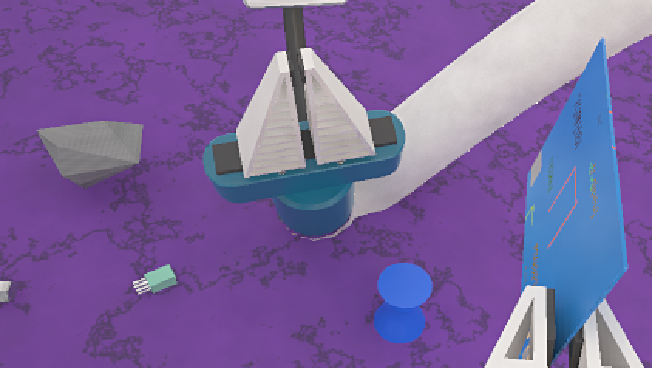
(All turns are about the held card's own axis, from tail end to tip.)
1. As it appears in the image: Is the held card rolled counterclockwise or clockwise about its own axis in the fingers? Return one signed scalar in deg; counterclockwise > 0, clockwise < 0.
-18
